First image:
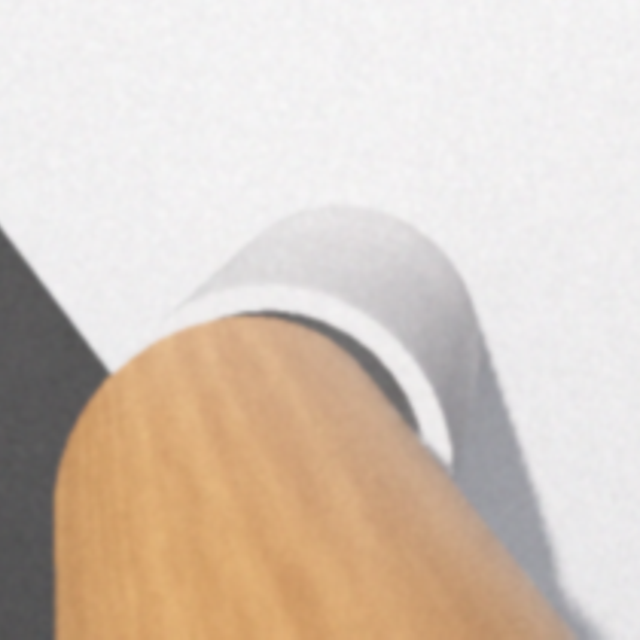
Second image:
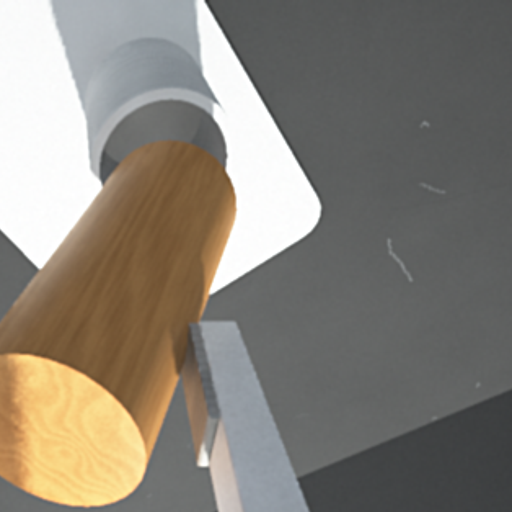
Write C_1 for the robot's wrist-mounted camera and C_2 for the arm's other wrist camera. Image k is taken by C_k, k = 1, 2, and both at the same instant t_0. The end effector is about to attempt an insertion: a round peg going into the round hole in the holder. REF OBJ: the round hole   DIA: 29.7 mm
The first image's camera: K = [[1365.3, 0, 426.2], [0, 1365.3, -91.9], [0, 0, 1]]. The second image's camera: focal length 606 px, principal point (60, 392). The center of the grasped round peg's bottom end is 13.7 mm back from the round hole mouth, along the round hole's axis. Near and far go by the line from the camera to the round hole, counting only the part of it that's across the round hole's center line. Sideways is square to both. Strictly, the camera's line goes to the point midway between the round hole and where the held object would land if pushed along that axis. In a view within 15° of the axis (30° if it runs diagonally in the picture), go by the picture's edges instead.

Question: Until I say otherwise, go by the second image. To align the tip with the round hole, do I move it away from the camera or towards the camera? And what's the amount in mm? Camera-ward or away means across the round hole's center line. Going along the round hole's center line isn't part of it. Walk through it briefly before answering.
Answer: The second image: tip at (170, 207), round hole at (163, 167)
The first image: tip at (233, 491), round hole at (270, 469)
Let g be the gap along the axis, d the offset away from the second image's camera, and s the offset to the right in the second image
s ≈ -1.0 mm
In the second image it looks 8.4 mm out along the axis: 0.41 g + 0.91 d + 0.01 s = 8.4
In the first image it looks 3.0 mm out along the axis: 0.4 g - 0.58 d + 0.71 s = 3.0
Solving: g = 13.7 mm, d = 3.1 mm
Final answer: 3.1 mm towards

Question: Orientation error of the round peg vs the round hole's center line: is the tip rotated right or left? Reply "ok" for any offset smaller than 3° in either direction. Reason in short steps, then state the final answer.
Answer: Tip at (170, 207)
50 mm back along its center line: (96, 342)
If it were straight, that would be at (211, 351)
The difference has a component of 106.8 px left
At about 6.24 px/mm, that's 106.8 / 6.24 = 17.1 mm
Its rear end leans asin(17.1 / 50) = 20° that way, so its tip points right
Final answer: right
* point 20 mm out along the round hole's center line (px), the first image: (216, 564)
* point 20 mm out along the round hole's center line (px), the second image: (174, 206)
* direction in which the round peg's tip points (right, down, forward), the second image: [0.36, -0.65, 0.67]
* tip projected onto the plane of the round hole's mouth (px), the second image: (162, 180)
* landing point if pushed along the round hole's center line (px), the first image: (268, 434)

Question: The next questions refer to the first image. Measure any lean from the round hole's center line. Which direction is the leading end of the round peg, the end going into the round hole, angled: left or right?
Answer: left

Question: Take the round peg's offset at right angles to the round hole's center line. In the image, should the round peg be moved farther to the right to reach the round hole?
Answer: Yes

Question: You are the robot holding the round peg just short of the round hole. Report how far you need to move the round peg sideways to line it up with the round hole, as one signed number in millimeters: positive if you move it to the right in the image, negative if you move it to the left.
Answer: +1.8 mm
